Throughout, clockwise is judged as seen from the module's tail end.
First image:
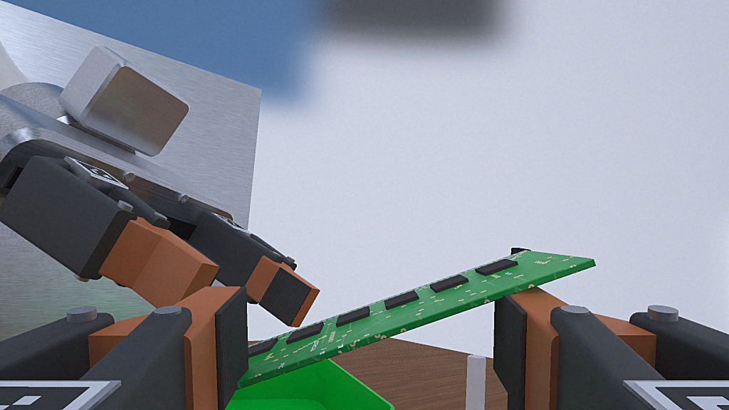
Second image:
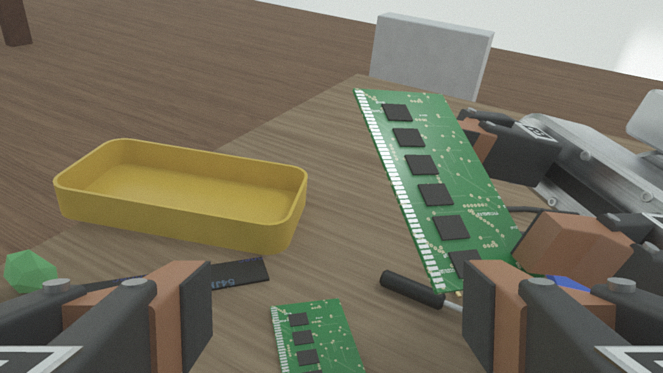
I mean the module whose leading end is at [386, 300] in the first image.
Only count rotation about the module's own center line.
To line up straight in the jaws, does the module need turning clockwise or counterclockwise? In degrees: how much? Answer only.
clockwise, 19°
